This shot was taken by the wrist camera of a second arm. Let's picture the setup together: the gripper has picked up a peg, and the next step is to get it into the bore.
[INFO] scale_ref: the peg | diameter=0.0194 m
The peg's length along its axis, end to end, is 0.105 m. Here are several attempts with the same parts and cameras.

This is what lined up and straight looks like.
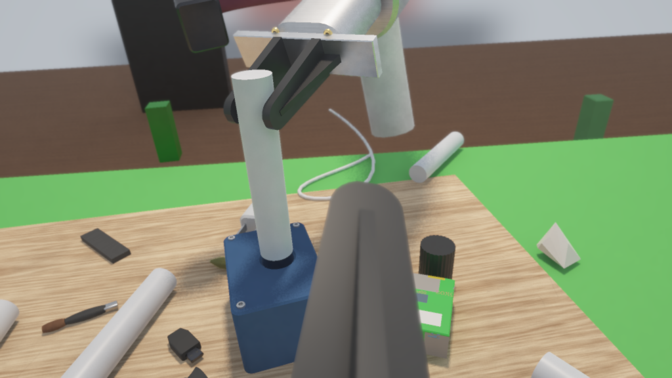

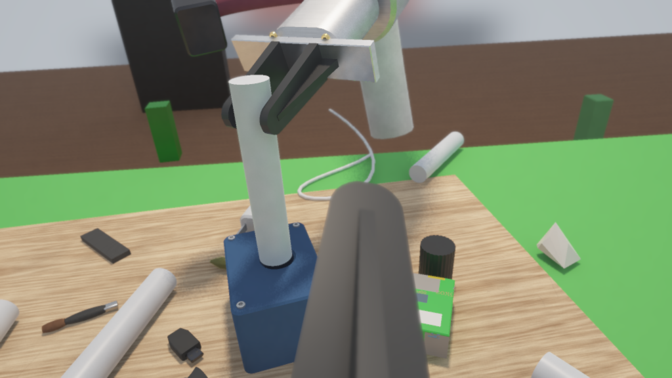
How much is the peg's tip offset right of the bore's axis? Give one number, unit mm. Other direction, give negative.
-1.0
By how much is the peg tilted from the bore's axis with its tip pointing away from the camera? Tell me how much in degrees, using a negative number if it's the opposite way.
-1
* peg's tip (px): (275, 255)
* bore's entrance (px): (277, 257)
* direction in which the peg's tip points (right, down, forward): [0.06, 0.88, 0.46]

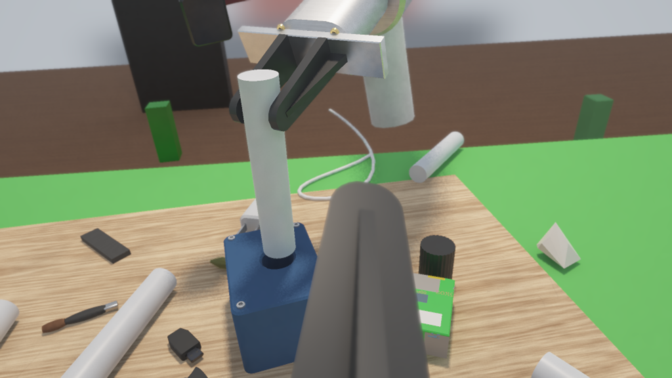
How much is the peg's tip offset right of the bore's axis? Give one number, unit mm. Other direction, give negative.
+1.9
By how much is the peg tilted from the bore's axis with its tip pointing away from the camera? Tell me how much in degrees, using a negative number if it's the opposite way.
+2
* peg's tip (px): (279, 247)
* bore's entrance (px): (277, 257)
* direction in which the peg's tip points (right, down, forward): [0.03, 0.86, 0.52]

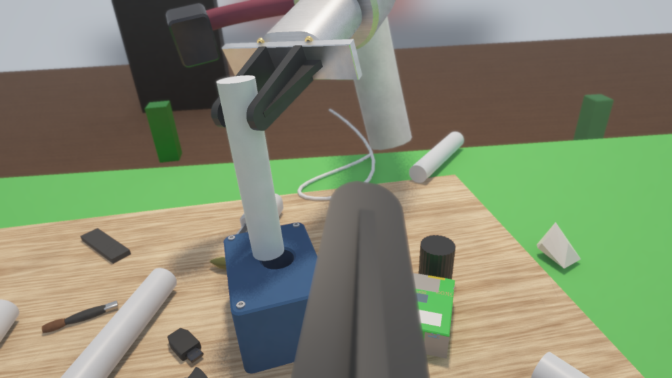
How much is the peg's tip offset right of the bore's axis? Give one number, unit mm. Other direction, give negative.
-4.9
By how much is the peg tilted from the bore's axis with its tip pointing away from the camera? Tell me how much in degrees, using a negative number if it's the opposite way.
-4
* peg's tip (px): (268, 251)
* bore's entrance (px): (277, 257)
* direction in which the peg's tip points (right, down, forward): [0.09, 0.90, 0.43]
